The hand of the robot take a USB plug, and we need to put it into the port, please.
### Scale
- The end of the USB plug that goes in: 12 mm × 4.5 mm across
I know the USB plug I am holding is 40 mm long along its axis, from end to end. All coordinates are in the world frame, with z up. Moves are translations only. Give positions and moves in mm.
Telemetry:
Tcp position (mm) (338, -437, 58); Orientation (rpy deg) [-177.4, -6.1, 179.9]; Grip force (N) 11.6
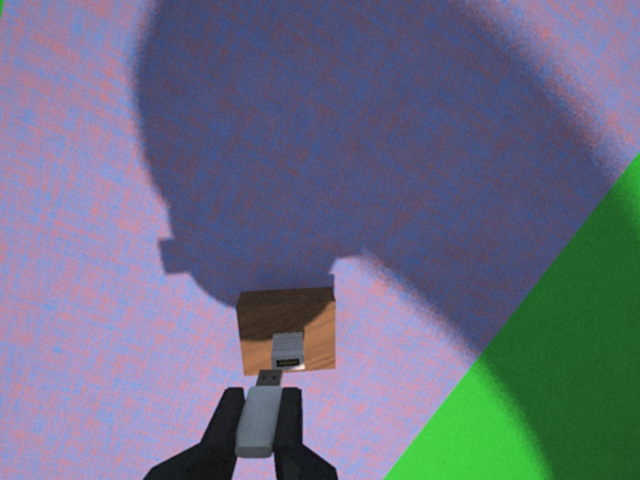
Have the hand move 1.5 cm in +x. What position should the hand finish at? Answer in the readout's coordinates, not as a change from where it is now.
(353, -437, 58)
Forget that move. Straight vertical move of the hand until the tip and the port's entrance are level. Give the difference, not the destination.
(0, 0, -4)
